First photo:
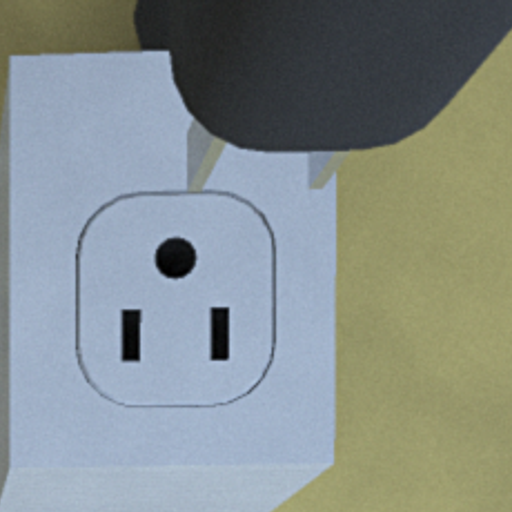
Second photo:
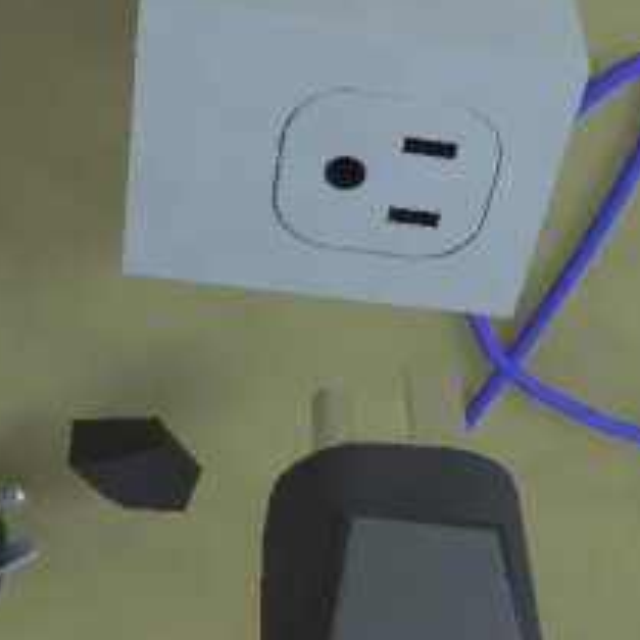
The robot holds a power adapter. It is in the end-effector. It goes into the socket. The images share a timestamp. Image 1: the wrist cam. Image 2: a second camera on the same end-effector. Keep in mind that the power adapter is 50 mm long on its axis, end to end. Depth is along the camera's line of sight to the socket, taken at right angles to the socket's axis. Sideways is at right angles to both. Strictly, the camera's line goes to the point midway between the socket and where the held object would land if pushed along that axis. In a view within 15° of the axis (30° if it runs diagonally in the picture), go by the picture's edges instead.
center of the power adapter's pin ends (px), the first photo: (254, 112)
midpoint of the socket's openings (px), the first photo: (175, 299)
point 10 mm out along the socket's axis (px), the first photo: (193, 265)
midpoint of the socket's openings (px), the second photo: (386, 178)
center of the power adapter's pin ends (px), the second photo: (379, 401)
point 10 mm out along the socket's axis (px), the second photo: (387, 223)
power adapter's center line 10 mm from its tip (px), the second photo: (384, 465)
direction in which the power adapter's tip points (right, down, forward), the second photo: [-0.11, -0.67, 0.73]
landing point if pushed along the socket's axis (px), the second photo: (376, 186)
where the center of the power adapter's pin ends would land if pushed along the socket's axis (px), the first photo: (163, 291)
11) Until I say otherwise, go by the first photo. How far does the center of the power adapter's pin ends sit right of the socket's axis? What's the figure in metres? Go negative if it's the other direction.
-0.0020
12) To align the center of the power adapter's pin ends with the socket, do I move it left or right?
right
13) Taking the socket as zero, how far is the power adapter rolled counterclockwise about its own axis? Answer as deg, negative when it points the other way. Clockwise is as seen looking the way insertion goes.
0
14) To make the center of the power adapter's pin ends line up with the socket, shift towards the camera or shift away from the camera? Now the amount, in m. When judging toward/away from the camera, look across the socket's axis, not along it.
towards, 0.0002 m
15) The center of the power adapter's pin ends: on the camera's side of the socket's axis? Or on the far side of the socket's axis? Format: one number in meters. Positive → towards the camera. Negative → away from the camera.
-0.0002
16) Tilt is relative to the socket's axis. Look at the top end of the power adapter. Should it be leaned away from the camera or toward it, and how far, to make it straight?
Away from the camera, 2 degrees
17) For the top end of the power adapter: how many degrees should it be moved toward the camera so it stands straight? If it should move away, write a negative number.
-2°
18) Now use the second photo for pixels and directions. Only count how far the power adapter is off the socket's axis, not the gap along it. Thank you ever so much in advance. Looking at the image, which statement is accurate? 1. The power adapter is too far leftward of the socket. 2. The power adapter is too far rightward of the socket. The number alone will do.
1
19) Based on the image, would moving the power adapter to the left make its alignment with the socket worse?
Yes
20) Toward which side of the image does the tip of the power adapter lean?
Left
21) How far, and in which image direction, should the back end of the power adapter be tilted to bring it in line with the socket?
3° to the left
